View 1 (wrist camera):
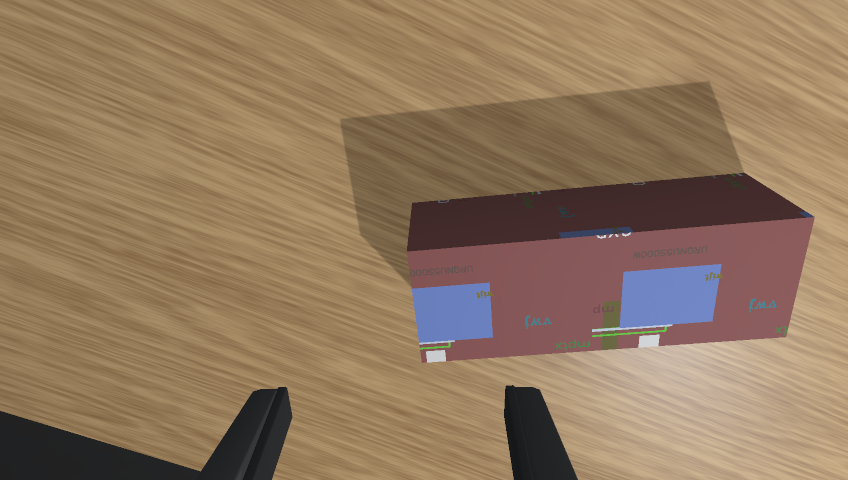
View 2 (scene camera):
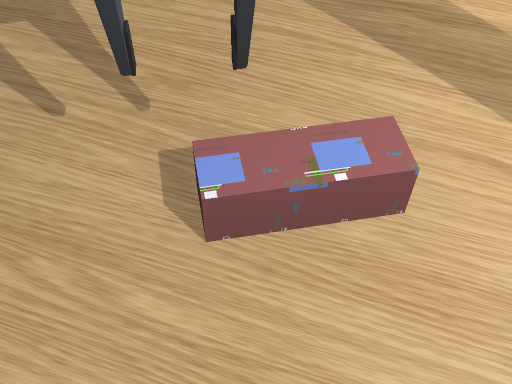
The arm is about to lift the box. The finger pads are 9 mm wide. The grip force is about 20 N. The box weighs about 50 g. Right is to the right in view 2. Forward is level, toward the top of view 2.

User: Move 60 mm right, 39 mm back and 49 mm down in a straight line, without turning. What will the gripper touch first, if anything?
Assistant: Nothing
